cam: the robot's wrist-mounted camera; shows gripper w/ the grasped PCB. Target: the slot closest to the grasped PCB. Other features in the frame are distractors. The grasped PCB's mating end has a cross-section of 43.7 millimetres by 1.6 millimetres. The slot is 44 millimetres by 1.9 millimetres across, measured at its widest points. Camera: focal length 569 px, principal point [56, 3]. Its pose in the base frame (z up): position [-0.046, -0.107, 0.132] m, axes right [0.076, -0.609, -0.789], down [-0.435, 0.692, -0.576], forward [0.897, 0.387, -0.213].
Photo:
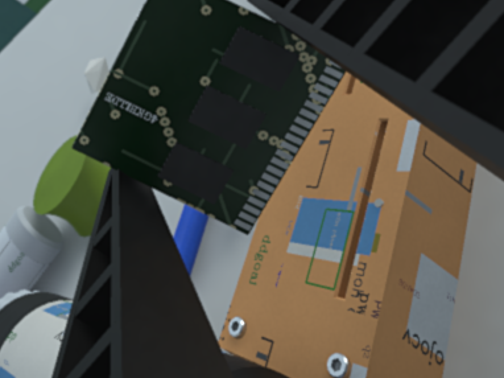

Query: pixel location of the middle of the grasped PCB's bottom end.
[298, 149]
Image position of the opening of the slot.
[362, 202]
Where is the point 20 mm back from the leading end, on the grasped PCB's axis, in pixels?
[211, 107]
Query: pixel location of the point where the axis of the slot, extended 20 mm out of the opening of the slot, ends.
[303, 157]
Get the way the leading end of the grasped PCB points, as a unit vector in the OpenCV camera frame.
[0.90, 0.43, -0.04]
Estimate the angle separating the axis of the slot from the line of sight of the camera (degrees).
45.1
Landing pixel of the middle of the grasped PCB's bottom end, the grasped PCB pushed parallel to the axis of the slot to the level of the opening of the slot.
[386, 215]
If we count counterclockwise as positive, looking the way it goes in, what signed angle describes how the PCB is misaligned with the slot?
-35.8°
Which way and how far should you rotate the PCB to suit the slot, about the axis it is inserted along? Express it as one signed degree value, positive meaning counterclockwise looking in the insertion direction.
+35.8°
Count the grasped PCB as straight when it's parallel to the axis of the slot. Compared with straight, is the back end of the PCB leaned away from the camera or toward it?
Away from the camera
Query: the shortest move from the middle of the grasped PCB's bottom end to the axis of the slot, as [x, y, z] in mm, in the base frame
[6.4, 3.2, 0.0]
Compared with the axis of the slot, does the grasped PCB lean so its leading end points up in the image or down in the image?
Up
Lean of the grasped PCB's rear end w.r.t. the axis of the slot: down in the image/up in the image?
Down
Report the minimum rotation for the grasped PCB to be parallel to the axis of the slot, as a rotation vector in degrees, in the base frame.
[15, -9, 0]
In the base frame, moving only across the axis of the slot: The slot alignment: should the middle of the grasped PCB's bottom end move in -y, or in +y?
+y
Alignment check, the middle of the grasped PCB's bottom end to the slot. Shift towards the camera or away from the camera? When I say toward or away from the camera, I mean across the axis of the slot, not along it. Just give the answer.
Away
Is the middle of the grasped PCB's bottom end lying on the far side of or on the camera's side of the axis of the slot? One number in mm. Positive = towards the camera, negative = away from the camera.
7
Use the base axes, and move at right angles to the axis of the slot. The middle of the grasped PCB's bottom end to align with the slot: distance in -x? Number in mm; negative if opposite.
-6
